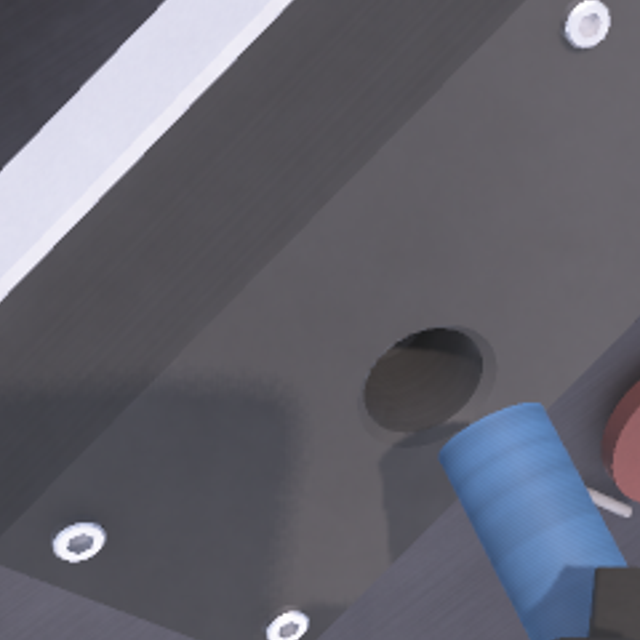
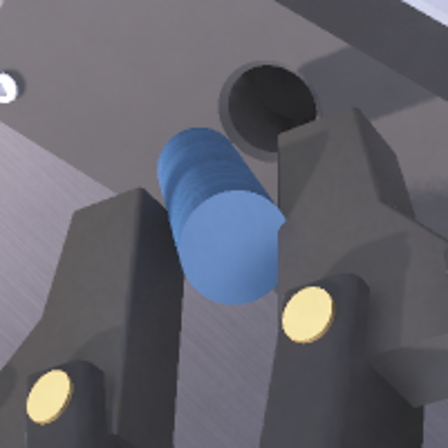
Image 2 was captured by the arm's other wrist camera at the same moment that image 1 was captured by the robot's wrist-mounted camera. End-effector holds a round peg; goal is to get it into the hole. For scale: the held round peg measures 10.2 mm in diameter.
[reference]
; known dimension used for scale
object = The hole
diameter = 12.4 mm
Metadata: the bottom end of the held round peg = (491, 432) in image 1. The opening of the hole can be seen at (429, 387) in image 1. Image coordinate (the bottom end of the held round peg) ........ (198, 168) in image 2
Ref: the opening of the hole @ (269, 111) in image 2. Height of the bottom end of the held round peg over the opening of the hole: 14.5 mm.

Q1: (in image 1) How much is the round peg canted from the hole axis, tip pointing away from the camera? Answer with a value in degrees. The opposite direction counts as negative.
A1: -26
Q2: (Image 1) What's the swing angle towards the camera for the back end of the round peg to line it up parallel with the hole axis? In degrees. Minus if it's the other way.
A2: 26
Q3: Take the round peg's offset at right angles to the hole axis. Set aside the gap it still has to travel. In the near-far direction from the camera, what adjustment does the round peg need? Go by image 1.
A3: Move it farther from the camera.
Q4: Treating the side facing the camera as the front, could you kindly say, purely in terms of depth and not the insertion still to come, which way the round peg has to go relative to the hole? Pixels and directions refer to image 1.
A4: Toward the back
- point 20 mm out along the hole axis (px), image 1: (521, 517)
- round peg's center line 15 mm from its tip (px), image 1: (569, 582)
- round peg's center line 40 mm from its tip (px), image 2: (235, 245)
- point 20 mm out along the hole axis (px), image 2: (223, 172)
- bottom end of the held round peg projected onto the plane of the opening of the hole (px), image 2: (233, 125)
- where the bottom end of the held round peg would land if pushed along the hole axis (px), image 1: (424, 342)
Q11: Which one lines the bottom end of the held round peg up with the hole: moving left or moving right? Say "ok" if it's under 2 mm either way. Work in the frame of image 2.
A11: right
